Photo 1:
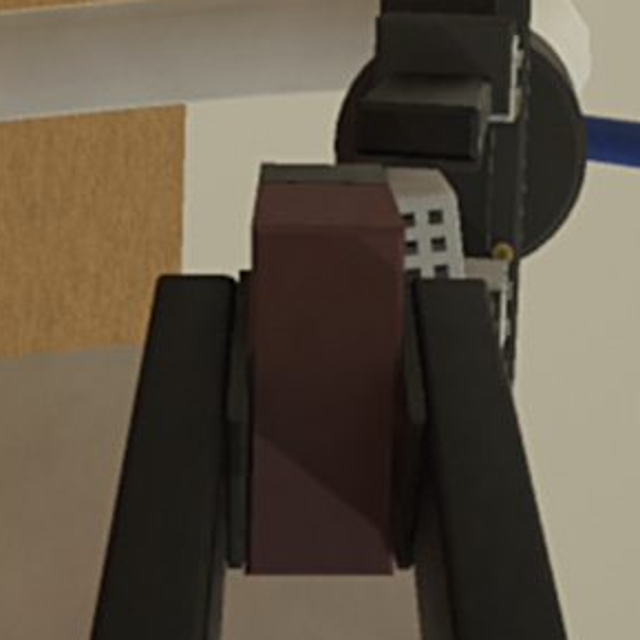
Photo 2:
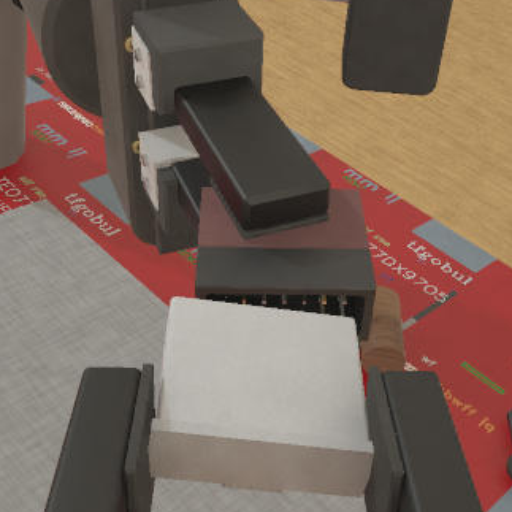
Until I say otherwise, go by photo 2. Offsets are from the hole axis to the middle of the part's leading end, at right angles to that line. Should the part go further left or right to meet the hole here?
right
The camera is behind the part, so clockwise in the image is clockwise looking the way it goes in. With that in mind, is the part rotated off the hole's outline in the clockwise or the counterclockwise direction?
It's rotated off in the clockwise direction.
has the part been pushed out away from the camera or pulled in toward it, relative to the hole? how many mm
pulled in toward the camera, 18 mm
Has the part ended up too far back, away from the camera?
No
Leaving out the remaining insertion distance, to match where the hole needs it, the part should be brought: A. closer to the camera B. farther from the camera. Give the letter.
B
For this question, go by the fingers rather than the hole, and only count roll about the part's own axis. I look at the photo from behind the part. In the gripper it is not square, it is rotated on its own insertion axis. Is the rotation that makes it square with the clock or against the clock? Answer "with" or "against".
against
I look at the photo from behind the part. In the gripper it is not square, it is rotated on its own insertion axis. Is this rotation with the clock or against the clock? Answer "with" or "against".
with
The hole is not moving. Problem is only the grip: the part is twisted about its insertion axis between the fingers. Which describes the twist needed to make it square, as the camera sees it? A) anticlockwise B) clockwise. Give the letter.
A
